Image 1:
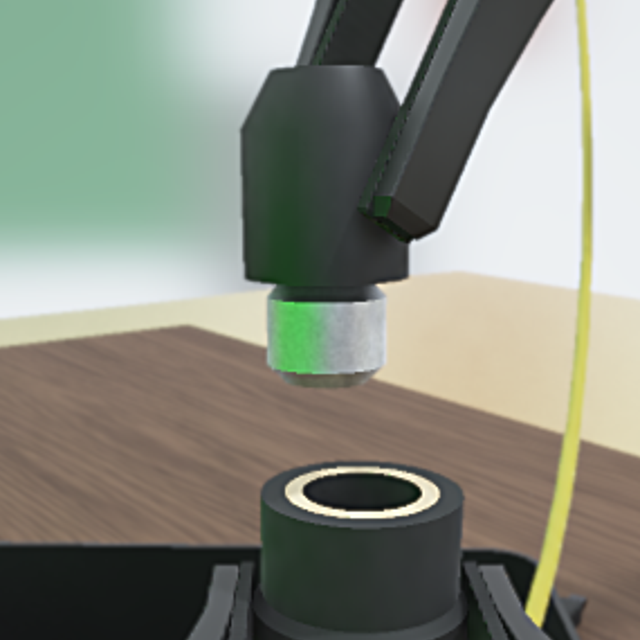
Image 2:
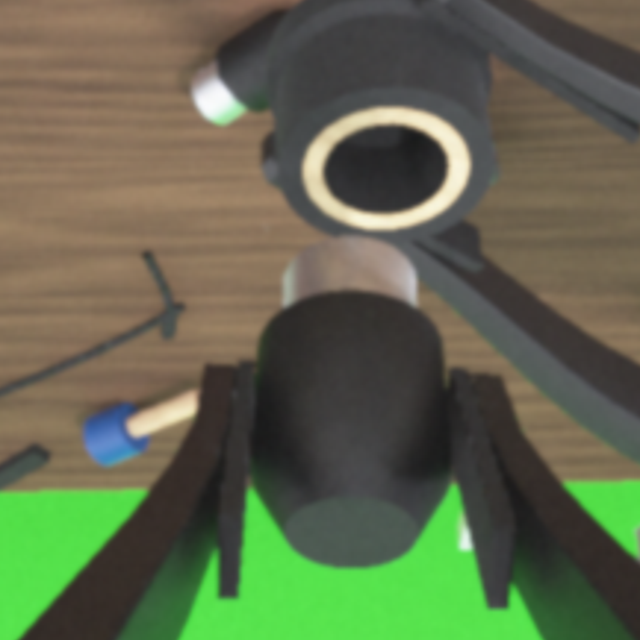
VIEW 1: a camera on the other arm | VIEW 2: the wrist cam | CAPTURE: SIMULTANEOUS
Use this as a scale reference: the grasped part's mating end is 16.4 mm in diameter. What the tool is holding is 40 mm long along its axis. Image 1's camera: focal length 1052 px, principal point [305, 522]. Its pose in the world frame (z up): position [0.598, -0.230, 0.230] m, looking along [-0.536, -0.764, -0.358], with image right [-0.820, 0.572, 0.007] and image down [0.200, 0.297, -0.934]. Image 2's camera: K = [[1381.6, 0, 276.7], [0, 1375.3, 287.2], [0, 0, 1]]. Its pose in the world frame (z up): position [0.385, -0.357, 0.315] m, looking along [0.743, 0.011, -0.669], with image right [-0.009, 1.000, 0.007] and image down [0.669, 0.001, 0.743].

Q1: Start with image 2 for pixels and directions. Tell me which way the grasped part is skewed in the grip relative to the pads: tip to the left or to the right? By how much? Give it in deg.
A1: 0°
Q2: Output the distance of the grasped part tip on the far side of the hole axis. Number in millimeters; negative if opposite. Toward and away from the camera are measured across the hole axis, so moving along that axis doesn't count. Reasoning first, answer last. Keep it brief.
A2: Image 2: tip at [349, 267], hole at [385, 170]
Image 1: tip at [326, 380], hole at [361, 491]
Let g be the gap along the axis, d the offset away from image 2's camera, and s the offset to the right in image 2
s ≈ -5.5 mm
In image 2 it looks 11.9 mm out along the axis: 0.69 g + 0.72 d + 0.02 s = 11.9
In image 1 it looks 15.3 mm out along the axis: 0.94 g - 0.23 d - 0.24 s = 15.3
Solving: g = 15.4 mm, d = 2.0 mm
Answer: 2.0
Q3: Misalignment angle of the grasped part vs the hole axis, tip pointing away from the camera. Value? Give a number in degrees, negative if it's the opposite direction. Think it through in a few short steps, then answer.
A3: If it were straight, the grasped part would be seen about 48° from end-on
It's seen about 47° from end-on
Its back end leans 48 - 47 = 1° nearer to the camera, so its tip points further from the camera
Answer: 1
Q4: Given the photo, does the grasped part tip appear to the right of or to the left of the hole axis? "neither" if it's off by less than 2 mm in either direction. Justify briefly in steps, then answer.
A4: Tip at [349, 267], hole at [385, 170]
Gap along the axis ≈ 15.3 mm
Pushed straight in, it lands at [345, 184]
Its miss has a component of 41.5 px to the left
Scale that way ≈ 7.5 px/mm
Offset = 41.5 / 7.5 = 5.5 mm
Answer: left
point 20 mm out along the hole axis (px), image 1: [364, 351]
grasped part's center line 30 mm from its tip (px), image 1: [326, 151]
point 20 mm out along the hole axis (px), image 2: [395, 281]
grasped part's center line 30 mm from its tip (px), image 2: [350, 461]
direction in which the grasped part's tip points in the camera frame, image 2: [0.03, -0.74, 0.68]
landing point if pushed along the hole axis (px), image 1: [325, 484]
